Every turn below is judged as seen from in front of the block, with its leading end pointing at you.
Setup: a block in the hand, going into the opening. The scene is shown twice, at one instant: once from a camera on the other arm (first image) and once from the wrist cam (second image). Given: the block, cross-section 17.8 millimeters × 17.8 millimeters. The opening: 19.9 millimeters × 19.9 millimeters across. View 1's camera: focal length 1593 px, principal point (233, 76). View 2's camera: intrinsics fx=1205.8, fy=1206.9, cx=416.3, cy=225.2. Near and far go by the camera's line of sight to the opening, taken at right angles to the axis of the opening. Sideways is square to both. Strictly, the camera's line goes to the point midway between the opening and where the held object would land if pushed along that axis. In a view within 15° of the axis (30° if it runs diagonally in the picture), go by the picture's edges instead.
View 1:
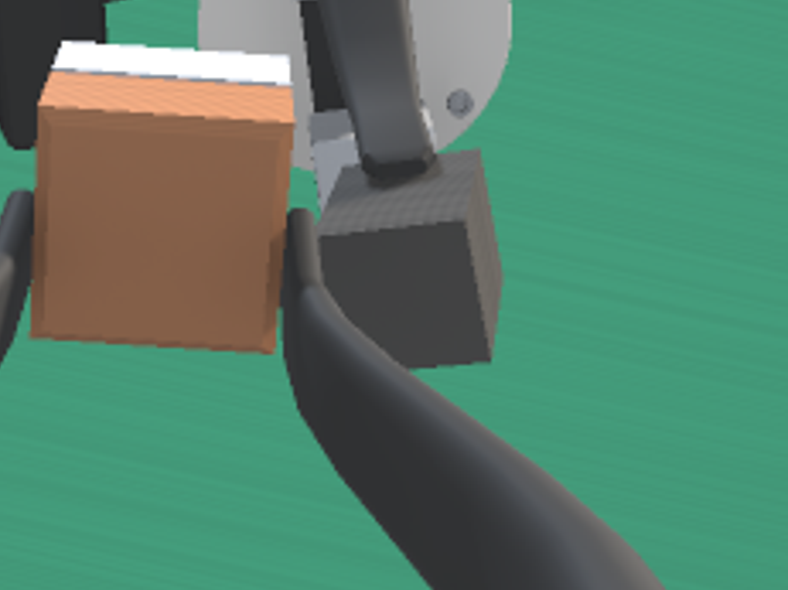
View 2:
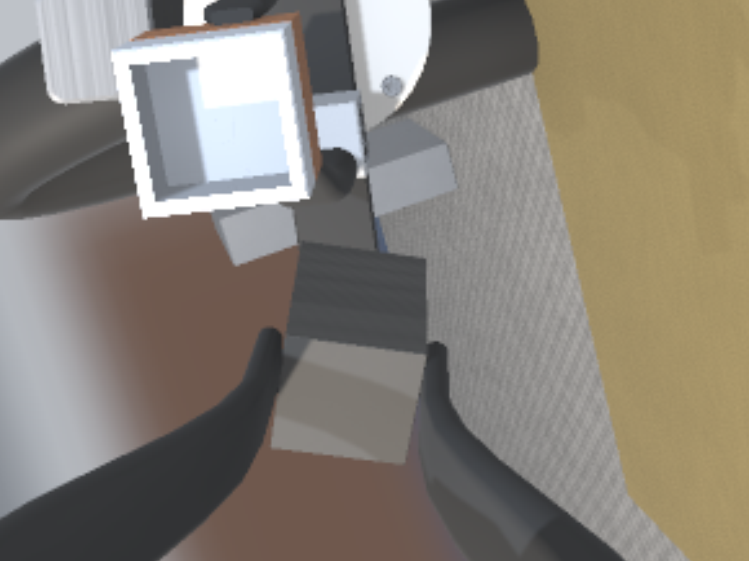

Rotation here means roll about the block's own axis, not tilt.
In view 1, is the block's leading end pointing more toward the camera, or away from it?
toward

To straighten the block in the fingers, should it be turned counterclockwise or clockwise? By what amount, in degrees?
clockwise, 4 degrees

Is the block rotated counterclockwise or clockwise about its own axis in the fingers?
counterclockwise
